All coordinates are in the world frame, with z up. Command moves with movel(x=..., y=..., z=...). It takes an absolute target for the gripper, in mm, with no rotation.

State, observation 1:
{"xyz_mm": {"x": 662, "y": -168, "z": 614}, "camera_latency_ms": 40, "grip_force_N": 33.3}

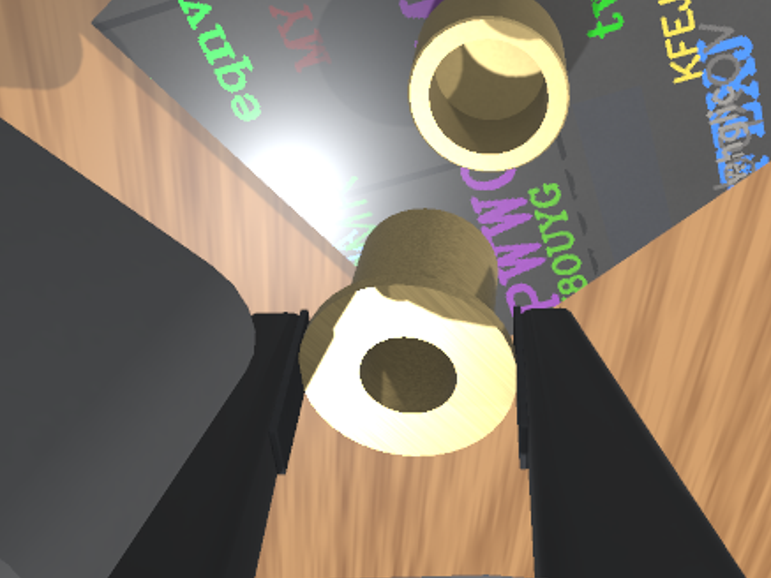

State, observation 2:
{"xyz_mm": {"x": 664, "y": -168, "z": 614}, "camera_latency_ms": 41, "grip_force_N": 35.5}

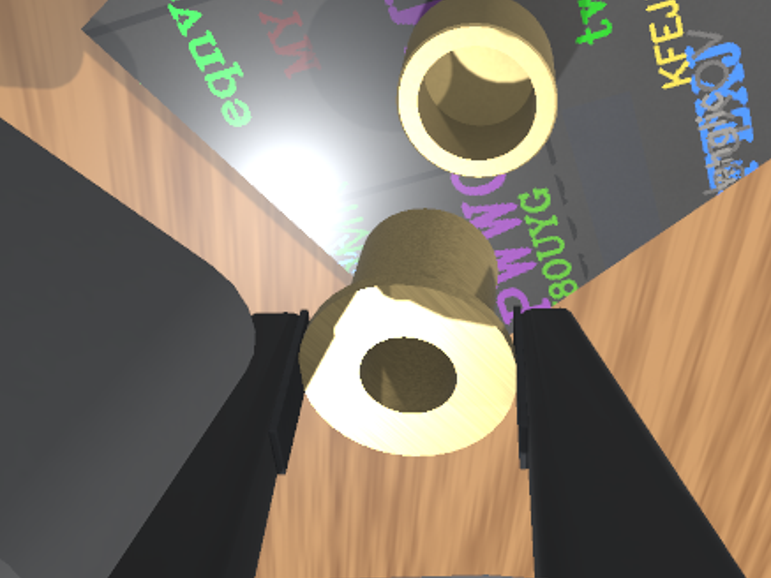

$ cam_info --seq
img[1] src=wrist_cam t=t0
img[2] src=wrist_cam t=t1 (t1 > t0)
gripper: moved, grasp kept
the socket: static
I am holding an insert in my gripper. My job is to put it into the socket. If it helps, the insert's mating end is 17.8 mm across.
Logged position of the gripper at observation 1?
{"x": 662, "y": -168, "z": 614}

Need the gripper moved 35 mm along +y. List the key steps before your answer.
Now at {"x": 664, "y": -168, "z": 614}
Move by {"x": 0, "y": 35, "z": 0}
x: 664 + 0 = 664
y: -168 + 35 = -133
z: 614 + 0 = 614
Answer: movel(x=664, y=-133, z=614)
